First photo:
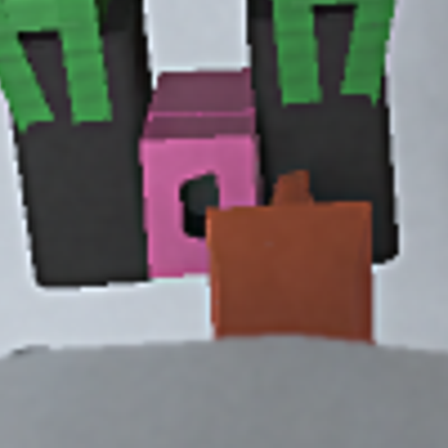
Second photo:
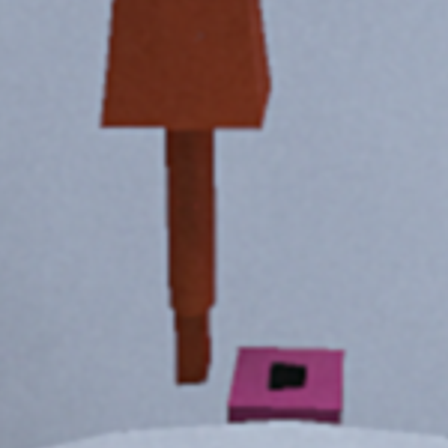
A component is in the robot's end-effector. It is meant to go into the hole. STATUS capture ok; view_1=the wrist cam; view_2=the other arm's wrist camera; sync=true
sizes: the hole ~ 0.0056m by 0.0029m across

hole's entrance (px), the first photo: [200, 207]
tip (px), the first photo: [293, 200]
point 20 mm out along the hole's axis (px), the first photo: [187, 287]
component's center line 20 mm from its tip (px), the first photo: [291, 279]
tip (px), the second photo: [194, 373]
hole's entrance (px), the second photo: [287, 376]
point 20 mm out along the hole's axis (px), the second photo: [290, 130]
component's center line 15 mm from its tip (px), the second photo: [190, 193]
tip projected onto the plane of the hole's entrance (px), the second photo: [194, 375]
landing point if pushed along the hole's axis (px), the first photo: [293, 199]
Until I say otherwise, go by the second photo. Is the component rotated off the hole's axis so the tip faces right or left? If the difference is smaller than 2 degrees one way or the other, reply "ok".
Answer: ok
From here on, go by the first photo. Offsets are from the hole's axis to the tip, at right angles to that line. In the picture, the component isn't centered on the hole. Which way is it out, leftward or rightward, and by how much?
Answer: Rightward, 7 mm
